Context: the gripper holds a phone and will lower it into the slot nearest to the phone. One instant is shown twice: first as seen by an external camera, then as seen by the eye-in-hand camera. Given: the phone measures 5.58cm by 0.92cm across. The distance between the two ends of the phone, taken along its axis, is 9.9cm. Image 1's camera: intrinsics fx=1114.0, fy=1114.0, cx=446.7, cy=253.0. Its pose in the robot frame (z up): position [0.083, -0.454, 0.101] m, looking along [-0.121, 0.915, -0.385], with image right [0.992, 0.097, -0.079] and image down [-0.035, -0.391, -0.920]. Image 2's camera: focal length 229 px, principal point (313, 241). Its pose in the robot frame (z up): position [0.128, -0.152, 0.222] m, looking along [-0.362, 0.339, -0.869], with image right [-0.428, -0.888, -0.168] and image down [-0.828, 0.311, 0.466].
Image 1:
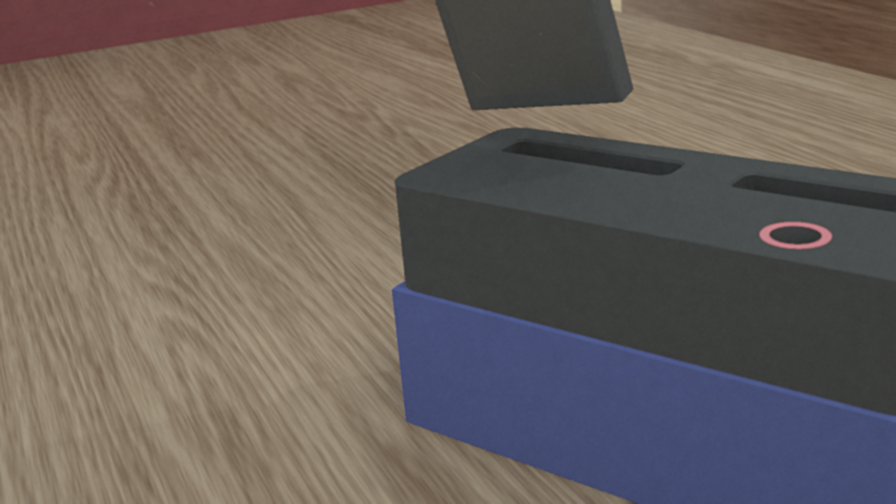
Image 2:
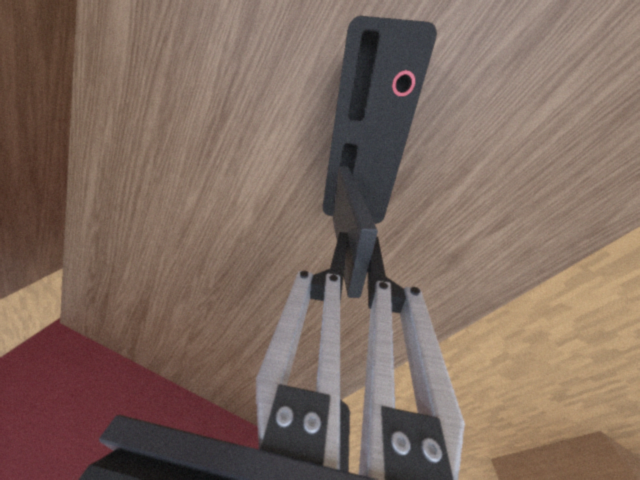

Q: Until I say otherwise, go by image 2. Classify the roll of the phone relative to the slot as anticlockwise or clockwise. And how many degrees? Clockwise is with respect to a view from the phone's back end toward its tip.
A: 3 degrees anticlockwise
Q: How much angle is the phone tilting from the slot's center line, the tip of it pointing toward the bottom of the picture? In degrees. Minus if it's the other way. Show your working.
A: Tip at (340, 195)
50 mm back along its center line: (348, 224)
If it were straight, that would be at (335, 214)
The difference has a component of 9.1 px toward the bottom of the picture
At about 1.21 px/mm, that's 9.1 / 1.21 = 7.5 mm
Its back end leans asin(7.5 / 50) = 9° that way, so its tip points toward the top of the picture
Answer: -9
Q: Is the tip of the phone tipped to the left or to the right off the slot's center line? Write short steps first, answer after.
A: Tip at (340, 195)
50 mm back along its center line: (348, 224)
If it were straight, that would be at (335, 214)
The difference has a component of 13.2 px to the right
At about 1.31 px/mm, that's 13.2 / 1.31 = 10.1 mm
Its back end leans asin(10.1 / 50) = 12° that way, so its tip points to the left
Answer: Left
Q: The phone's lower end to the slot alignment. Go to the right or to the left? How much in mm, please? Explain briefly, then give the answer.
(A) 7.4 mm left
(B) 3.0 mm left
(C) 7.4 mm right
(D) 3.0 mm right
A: Tip at (340, 195), slot at (345, 177)
Gap along the axis ≈ 15.7 mm
Pushed straight in, it lands at (341, 191)
Its miss has a component of 3.0 px to the left
Scale that way ≈ 1.01 px/mm
Offset = 3.0 / 1.01 = 3.0 mm
Answer: D
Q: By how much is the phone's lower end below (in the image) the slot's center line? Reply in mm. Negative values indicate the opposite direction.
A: 14.0
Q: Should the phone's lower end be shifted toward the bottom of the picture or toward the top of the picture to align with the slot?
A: Up
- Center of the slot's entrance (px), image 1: (588, 155)
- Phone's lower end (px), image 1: (549, 100)
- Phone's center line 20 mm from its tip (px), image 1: (531, 41)
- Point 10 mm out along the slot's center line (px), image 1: (587, 124)
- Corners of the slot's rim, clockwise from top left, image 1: (496, 149), (520, 138), (686, 162), (665, 175)
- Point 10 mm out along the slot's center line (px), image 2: (344, 179)
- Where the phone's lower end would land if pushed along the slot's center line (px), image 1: (551, 148)
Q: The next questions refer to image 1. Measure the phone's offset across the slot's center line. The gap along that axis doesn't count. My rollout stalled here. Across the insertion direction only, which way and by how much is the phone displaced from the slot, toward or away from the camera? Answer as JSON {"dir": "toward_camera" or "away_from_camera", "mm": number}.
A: {"dir": "away_from_camera", "mm": 8.9}
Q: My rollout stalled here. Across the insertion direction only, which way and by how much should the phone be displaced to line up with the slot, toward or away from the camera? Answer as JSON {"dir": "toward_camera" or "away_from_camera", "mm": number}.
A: {"dir": "toward_camera", "mm": 8.9}
